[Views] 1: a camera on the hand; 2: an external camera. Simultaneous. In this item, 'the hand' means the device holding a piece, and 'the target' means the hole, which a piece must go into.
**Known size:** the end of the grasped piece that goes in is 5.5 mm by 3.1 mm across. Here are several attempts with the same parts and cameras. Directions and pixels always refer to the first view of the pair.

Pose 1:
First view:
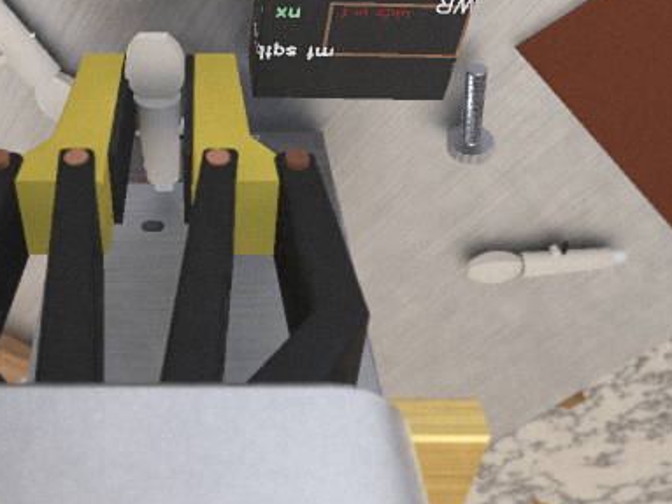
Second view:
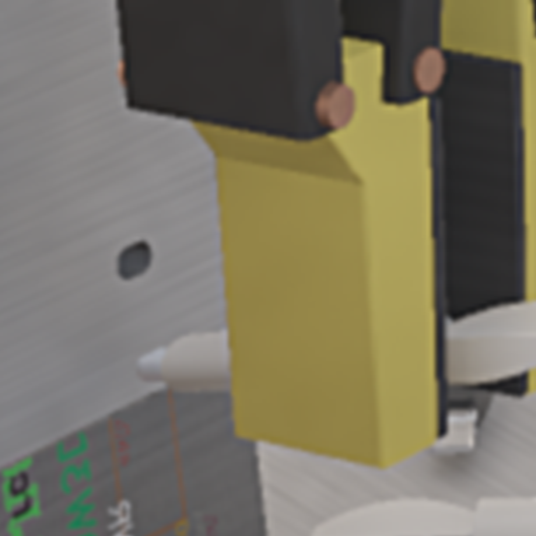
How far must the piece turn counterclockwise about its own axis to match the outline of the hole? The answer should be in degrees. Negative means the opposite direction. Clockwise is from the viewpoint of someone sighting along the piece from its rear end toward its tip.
1.1
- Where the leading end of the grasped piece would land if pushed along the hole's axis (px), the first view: [164, 195]

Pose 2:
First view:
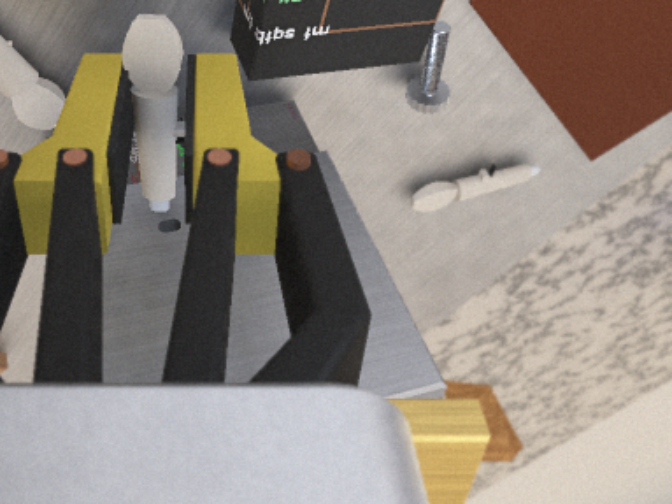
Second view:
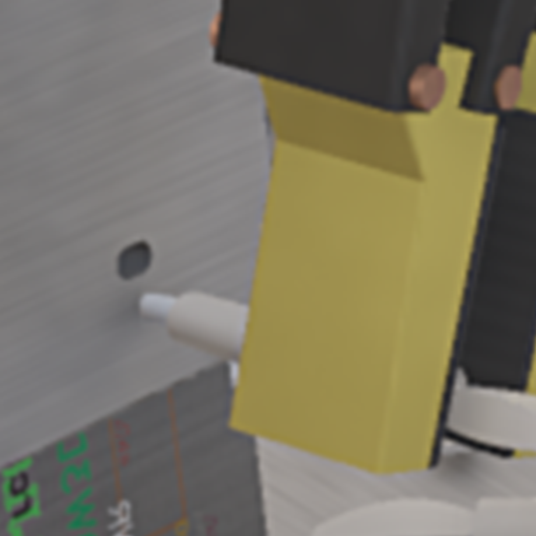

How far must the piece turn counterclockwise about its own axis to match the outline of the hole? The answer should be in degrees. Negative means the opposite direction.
22.0
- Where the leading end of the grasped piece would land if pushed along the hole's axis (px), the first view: [159, 209]

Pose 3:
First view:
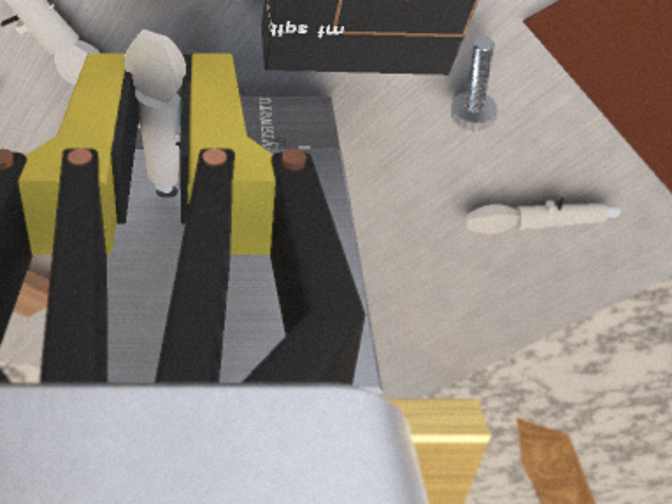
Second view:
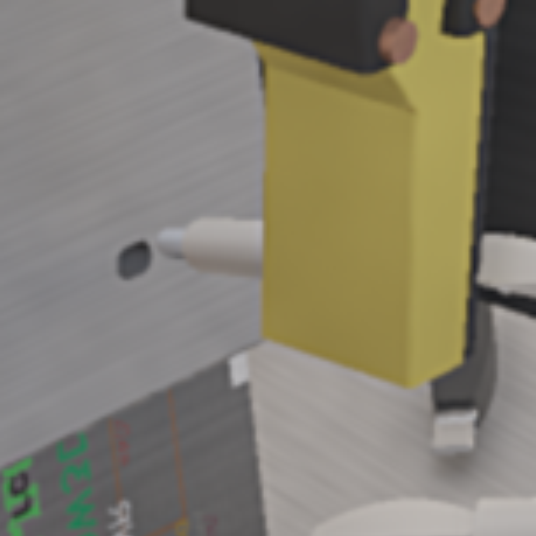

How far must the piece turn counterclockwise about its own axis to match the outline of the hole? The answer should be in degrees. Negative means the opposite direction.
24.5
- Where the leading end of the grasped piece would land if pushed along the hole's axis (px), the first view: [164, 197]

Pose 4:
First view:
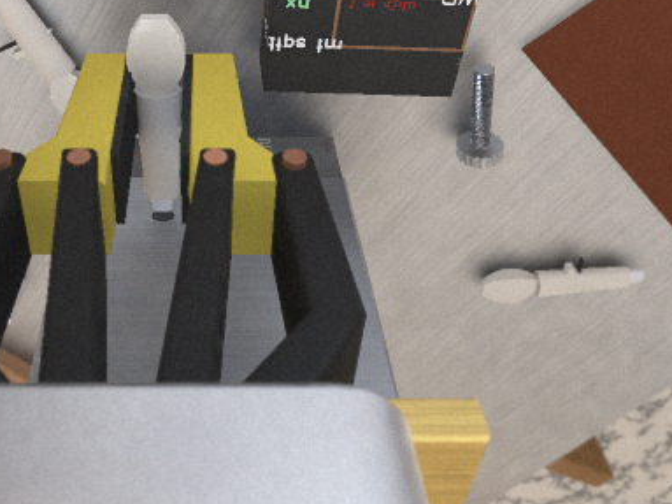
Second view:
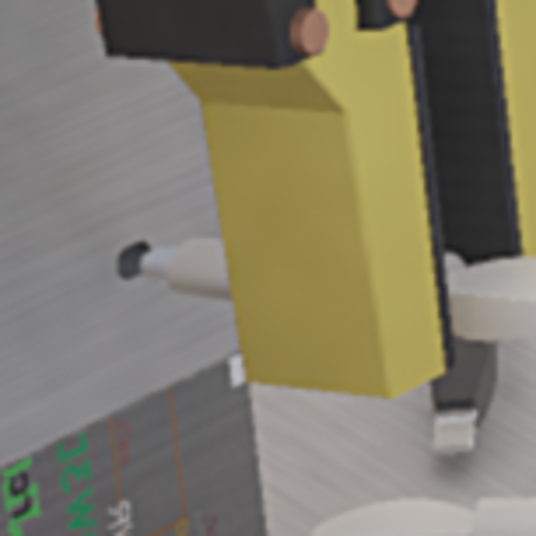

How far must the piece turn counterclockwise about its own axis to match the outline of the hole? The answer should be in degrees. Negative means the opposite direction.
0.0
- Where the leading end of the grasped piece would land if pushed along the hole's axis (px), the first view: [163, 215]

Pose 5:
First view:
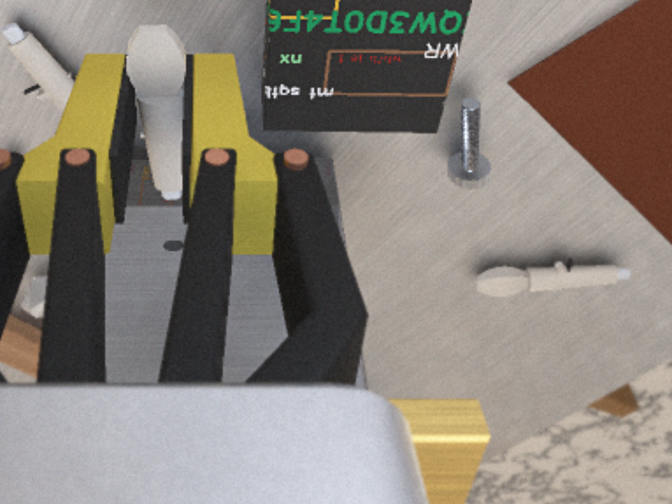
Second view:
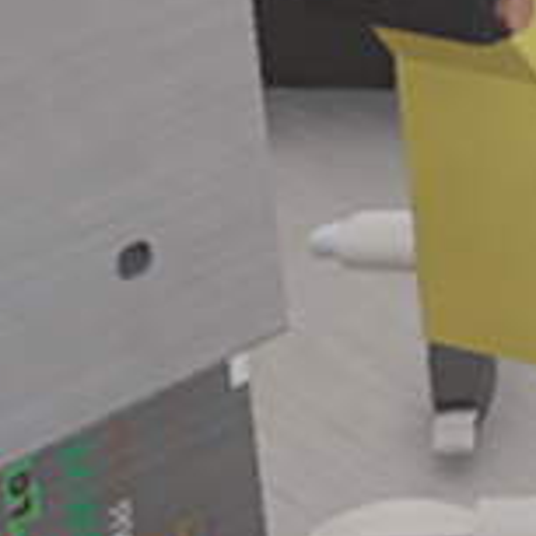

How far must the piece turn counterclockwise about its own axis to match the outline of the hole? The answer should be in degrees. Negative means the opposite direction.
-2.0
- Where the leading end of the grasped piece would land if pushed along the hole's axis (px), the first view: [178, 259]

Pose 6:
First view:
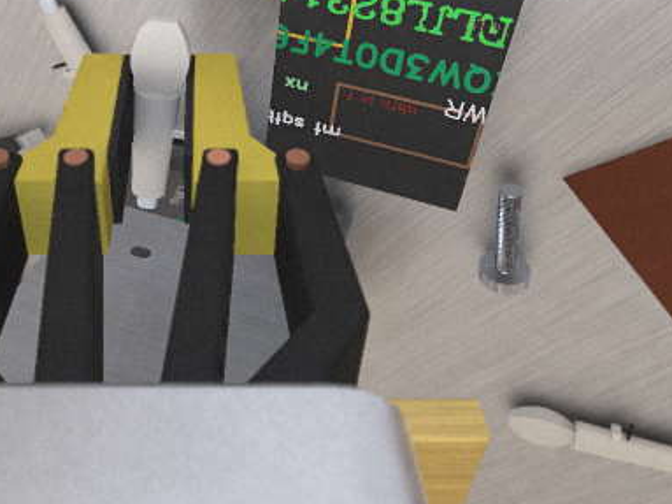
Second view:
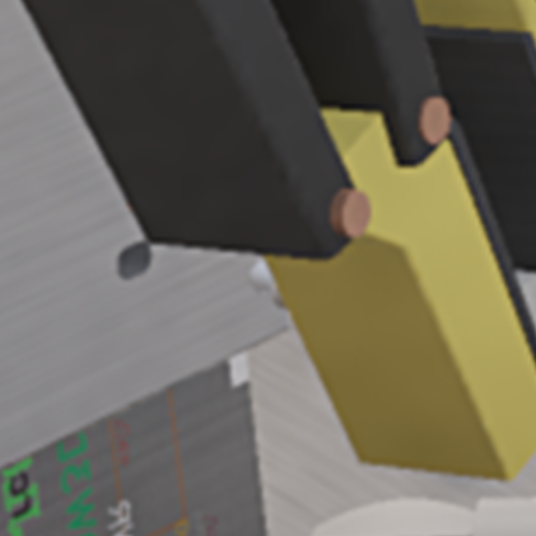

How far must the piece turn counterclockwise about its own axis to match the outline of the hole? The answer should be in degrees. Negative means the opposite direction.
-15.7
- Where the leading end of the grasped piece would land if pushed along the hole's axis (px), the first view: [150, 259]
